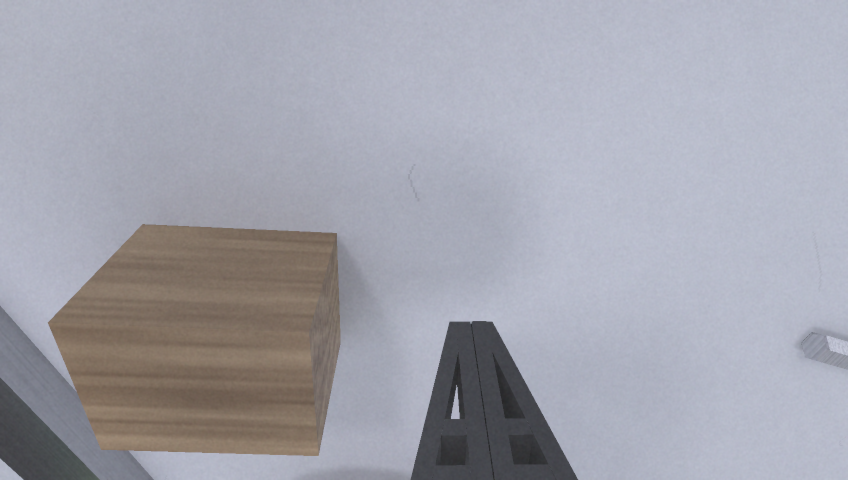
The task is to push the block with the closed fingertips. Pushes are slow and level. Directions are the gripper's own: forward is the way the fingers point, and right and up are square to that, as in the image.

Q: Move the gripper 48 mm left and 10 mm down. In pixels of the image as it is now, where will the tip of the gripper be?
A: (249, 371)

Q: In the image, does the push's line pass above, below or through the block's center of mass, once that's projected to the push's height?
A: Through it

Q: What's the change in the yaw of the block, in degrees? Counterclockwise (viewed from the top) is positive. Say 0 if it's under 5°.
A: 0

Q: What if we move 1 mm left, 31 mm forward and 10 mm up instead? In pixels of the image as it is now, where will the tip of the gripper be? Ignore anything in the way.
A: (455, 222)

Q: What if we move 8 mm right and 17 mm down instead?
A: (502, 392)

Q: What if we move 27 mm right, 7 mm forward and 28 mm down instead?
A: (571, 400)

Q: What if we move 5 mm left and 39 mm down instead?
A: (442, 454)

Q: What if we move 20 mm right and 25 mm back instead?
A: (601, 436)

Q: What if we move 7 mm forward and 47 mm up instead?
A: (478, 100)
